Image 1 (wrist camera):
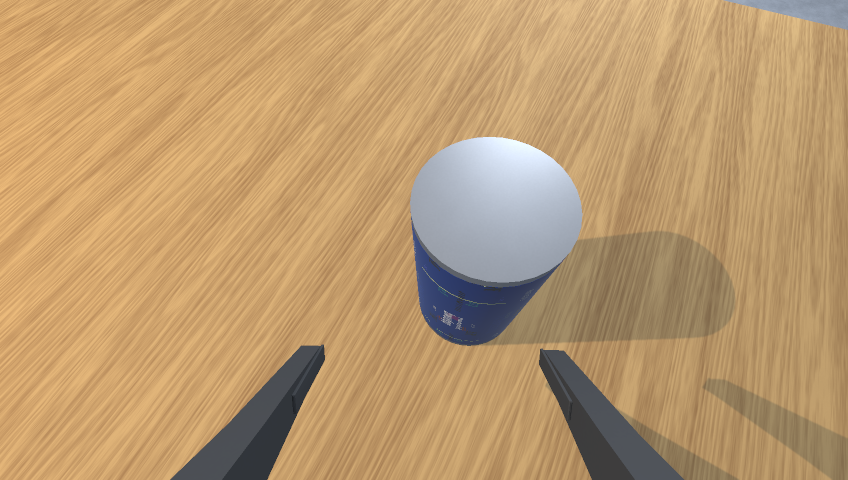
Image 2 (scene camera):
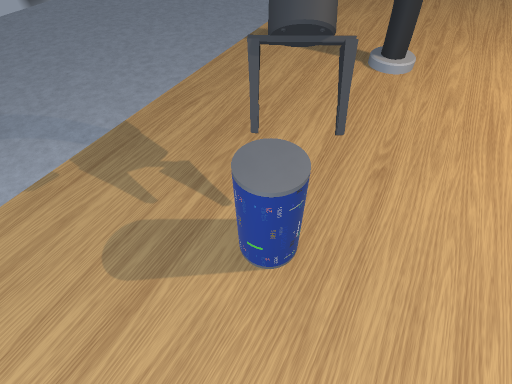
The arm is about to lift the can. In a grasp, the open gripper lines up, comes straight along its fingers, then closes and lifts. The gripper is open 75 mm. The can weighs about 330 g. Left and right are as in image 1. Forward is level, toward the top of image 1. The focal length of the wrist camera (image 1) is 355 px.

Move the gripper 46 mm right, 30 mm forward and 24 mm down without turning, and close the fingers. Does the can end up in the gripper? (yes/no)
no
